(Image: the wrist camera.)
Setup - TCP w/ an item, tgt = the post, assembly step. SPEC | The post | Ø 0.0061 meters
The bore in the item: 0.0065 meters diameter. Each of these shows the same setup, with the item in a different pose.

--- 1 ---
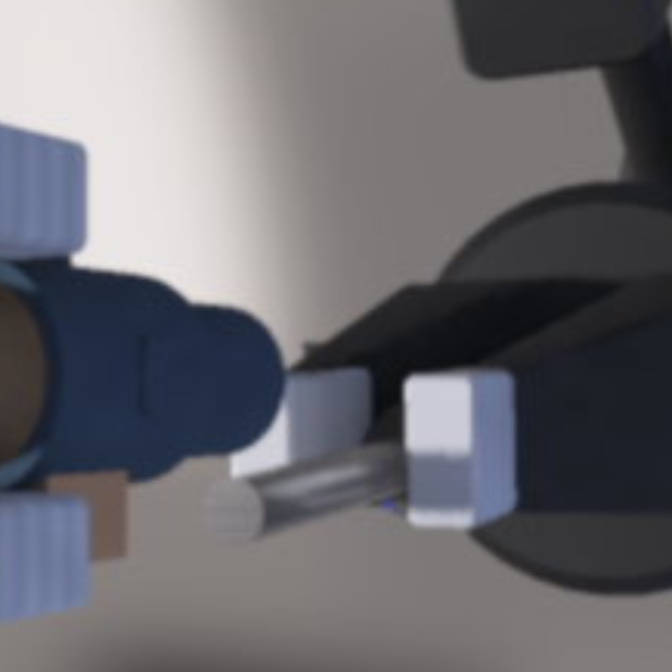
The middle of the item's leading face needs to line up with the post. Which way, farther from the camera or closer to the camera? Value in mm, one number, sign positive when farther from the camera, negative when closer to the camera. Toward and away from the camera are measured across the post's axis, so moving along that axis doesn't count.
2.8
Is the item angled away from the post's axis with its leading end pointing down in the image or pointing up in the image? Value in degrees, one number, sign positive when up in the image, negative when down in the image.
-4
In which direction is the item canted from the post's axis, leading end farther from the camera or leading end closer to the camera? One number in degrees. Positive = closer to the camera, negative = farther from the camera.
1
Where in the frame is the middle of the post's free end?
(232, 511)
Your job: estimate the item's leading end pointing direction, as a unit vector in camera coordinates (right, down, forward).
[0.56, -0.01, 0.83]

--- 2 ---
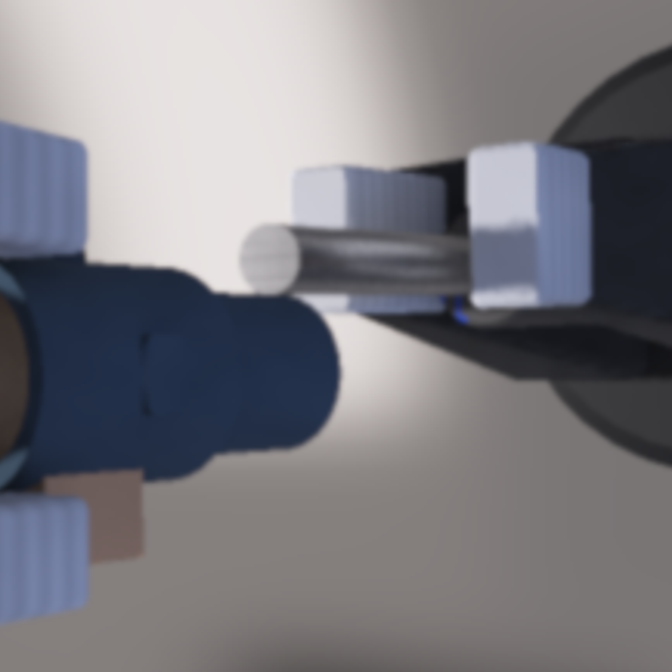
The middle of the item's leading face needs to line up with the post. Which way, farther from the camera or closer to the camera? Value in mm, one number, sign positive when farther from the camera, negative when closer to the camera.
1.7
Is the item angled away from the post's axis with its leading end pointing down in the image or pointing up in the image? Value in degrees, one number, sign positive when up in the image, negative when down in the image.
-2
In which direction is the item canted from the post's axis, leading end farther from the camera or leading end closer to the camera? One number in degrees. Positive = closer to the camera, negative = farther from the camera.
7
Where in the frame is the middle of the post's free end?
(268, 258)
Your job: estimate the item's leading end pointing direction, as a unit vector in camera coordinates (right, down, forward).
[0.71, -0.03, 0.71]

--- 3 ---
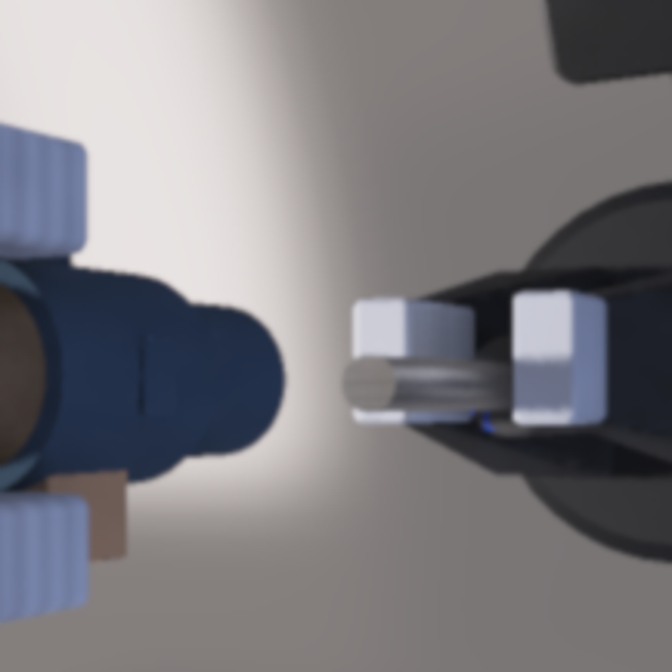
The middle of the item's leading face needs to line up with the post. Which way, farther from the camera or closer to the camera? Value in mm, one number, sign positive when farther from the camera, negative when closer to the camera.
0.0
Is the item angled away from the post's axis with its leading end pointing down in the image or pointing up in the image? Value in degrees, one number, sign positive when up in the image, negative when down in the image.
0
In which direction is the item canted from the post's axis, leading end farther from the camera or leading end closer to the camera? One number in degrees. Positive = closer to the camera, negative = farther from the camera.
0
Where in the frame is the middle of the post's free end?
(368, 383)
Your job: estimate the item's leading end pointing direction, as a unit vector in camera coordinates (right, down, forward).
[0.56, -0.01, 0.83]

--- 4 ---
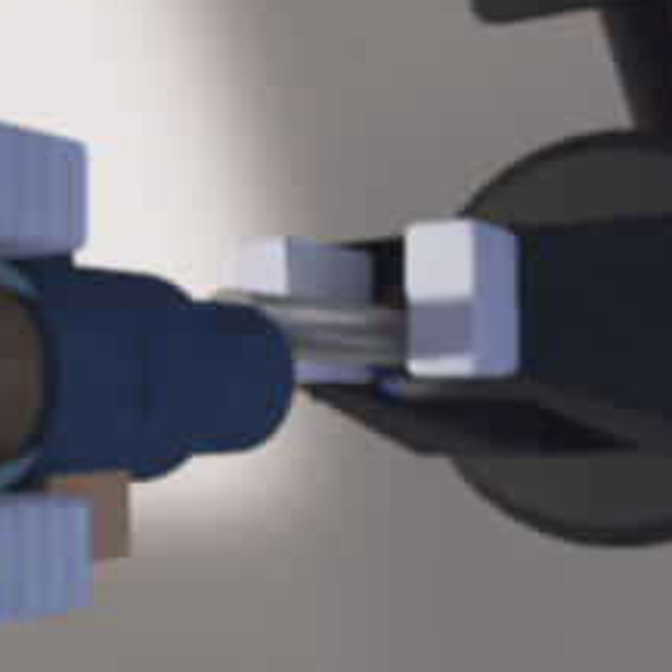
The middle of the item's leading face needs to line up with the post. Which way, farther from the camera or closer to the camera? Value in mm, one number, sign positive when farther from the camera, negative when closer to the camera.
1.6
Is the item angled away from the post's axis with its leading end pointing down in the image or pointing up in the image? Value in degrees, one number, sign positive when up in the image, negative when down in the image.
1
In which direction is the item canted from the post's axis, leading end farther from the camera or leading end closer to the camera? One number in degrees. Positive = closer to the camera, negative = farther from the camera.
3
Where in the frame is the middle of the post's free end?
(227, 322)
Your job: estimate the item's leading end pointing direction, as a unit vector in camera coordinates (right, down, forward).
[0.58, -0.01, 0.81]

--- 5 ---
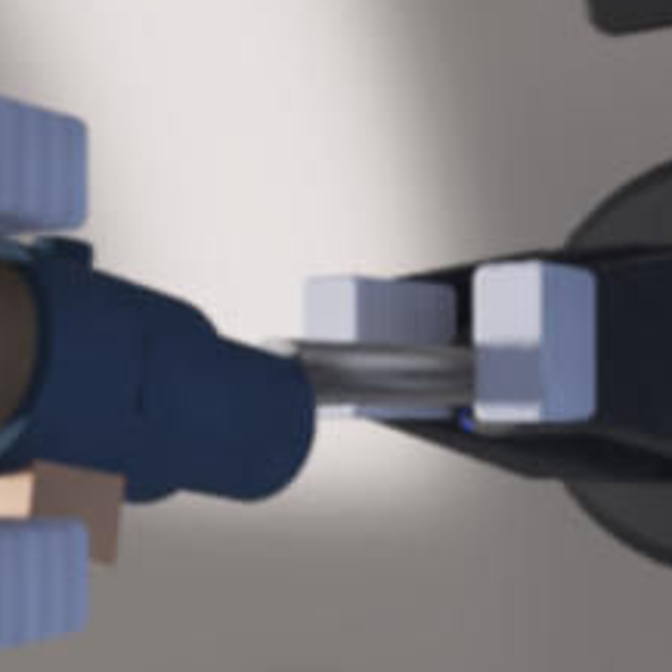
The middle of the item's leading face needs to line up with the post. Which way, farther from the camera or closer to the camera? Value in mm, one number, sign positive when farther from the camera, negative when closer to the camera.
0.1
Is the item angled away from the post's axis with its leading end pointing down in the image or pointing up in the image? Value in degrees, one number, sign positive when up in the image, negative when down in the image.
-10
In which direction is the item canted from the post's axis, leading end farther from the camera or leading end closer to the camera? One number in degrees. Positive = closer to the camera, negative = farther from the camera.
2
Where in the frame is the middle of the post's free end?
(273, 371)
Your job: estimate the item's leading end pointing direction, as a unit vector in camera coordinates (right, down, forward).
[0.64, 0.16, 0.75]

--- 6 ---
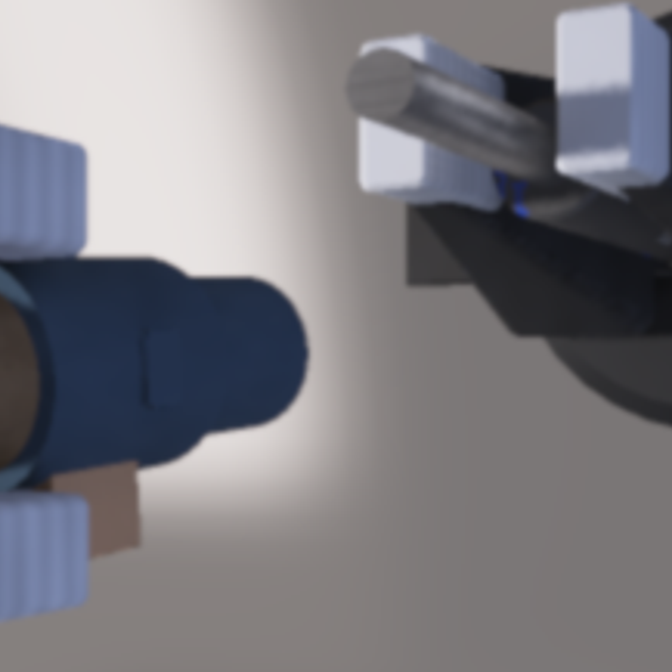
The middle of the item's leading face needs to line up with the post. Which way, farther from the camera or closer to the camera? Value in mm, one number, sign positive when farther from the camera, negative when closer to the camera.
-5.4
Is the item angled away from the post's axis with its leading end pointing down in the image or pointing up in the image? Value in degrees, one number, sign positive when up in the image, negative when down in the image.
6
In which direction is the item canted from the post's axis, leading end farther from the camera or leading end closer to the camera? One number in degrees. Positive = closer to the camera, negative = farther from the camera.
3
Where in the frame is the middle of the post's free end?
(379, 84)
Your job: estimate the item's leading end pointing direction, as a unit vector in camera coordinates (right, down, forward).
[0.62, -0.09, 0.78]

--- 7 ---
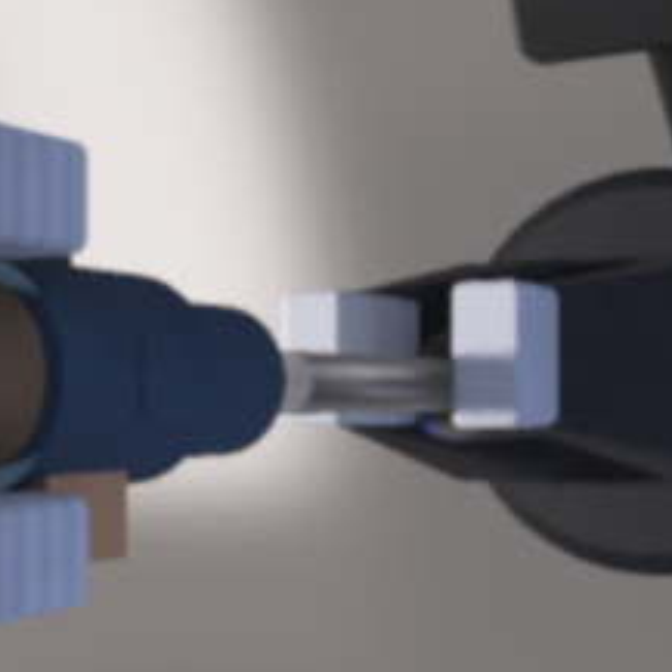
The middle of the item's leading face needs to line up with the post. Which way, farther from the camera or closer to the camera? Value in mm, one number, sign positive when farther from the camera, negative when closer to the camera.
0.0
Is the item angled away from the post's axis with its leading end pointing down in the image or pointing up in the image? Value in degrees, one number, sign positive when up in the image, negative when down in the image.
0
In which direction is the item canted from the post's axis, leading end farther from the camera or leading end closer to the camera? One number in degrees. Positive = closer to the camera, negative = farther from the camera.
0
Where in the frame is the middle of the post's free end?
(283, 382)
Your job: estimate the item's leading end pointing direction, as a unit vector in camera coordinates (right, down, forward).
[0.56, -0.01, 0.83]

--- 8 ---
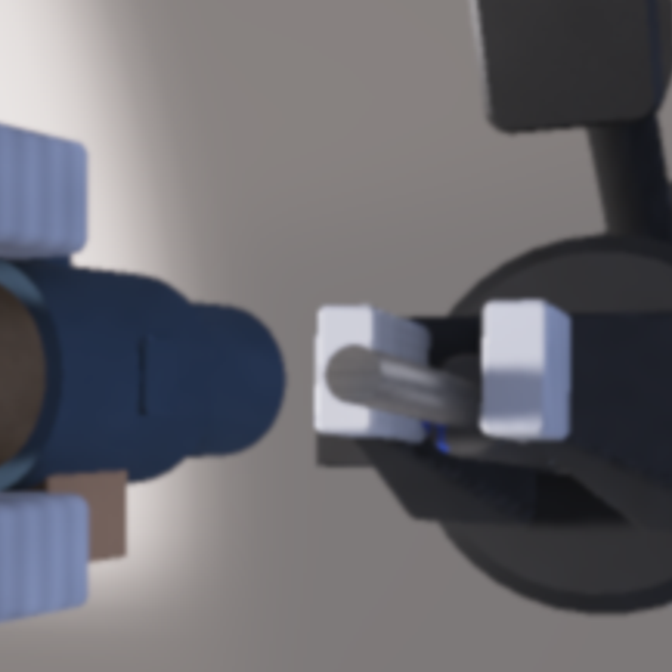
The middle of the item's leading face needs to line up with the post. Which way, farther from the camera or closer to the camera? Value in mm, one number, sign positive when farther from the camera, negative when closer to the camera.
-2.6
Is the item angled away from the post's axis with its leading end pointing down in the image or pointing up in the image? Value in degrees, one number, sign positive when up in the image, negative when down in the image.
6
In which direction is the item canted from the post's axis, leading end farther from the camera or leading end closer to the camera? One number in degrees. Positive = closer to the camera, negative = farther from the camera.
5
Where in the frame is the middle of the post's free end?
(352, 374)
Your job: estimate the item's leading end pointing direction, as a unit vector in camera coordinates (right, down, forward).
[0.56, -0.01, 0.83]
